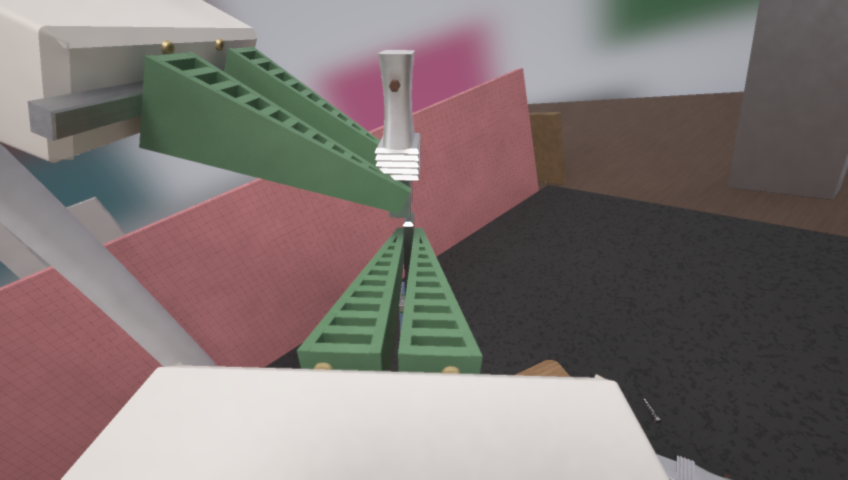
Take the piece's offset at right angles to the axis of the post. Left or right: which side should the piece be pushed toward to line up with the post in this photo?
right

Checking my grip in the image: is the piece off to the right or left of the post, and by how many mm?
Left, 3.9 mm

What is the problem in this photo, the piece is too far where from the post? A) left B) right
A

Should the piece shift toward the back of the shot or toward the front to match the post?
Toward the front

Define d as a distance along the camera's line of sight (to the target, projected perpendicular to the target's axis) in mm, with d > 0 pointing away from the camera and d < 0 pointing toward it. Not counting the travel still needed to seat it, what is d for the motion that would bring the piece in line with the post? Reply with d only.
-2.0

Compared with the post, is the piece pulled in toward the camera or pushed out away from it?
Pushed out
